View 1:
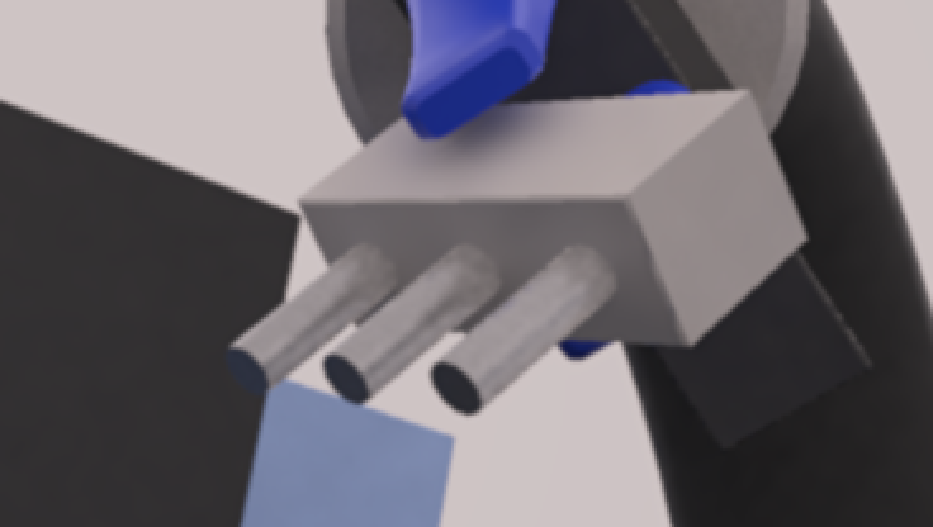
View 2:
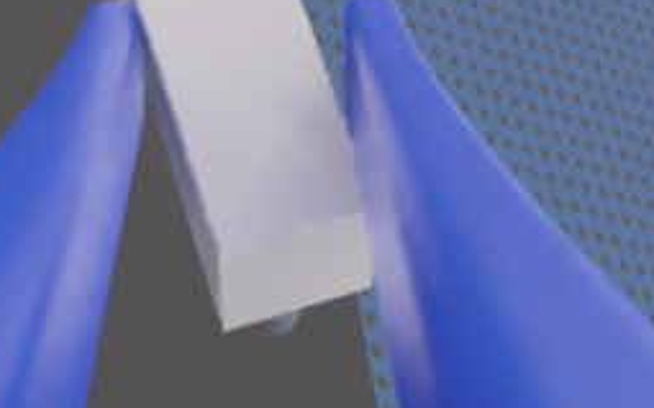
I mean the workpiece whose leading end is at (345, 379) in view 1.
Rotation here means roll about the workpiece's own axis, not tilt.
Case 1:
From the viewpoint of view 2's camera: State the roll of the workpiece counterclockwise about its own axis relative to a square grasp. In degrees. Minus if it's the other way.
16
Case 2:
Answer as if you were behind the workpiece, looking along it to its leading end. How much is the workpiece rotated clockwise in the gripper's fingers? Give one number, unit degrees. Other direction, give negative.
-16
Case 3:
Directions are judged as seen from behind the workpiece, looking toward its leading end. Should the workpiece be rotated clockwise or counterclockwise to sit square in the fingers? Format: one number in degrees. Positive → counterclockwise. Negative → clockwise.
-16
